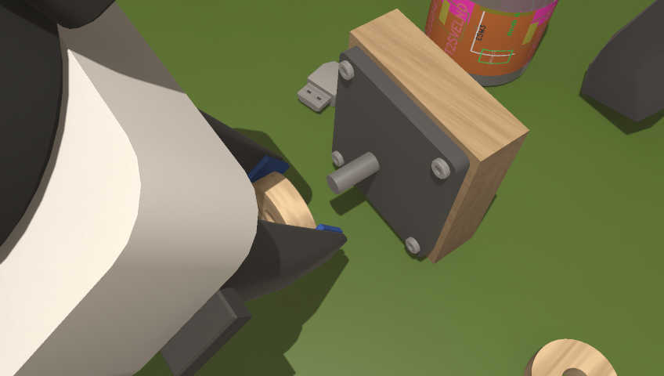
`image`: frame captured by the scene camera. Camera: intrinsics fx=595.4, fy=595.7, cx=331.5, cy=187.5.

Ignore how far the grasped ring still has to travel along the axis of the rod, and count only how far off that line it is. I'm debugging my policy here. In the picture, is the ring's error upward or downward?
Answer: Downward
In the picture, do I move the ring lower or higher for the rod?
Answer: Move it higher in the picture.
